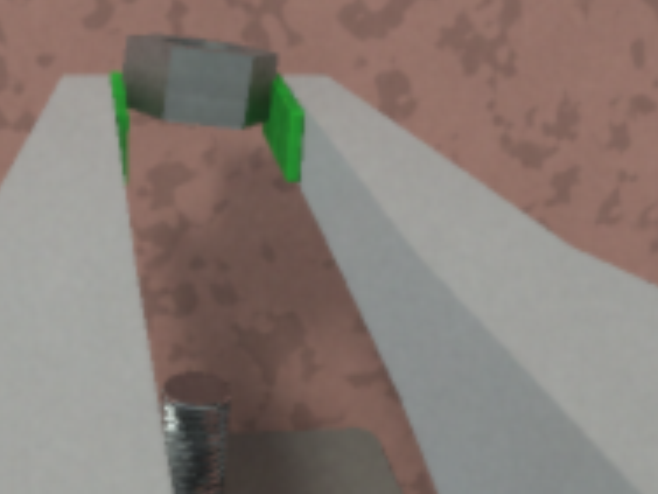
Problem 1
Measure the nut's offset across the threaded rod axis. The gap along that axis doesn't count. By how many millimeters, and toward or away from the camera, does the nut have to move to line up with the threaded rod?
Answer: 5 mm away from the camera.
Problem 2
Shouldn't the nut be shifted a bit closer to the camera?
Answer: No
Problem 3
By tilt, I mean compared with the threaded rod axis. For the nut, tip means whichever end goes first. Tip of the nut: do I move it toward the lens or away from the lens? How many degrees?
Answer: Away from the lens, 9°
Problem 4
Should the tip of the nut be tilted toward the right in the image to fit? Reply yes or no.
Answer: yes
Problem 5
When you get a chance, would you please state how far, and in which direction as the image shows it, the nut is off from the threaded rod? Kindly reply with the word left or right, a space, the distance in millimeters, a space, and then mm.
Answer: left 2 mm
